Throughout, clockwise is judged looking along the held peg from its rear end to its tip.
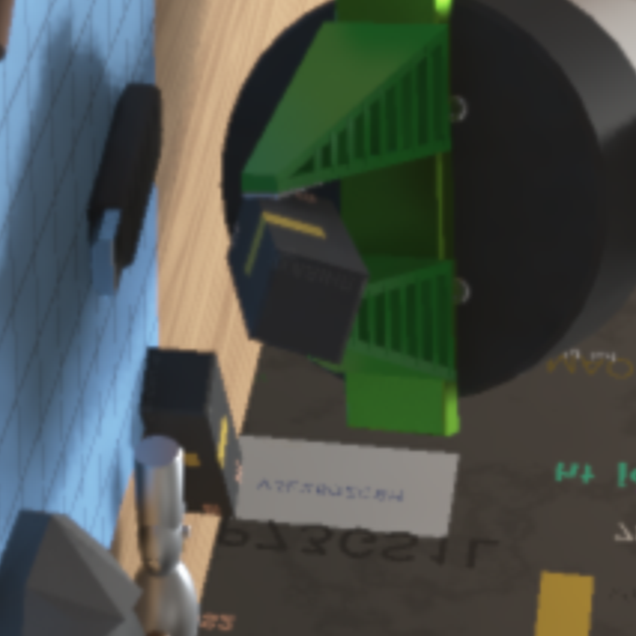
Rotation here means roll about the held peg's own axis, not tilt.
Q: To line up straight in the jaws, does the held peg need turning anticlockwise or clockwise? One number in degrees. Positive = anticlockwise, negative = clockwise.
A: -19
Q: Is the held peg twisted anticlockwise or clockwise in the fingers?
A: anticlockwise
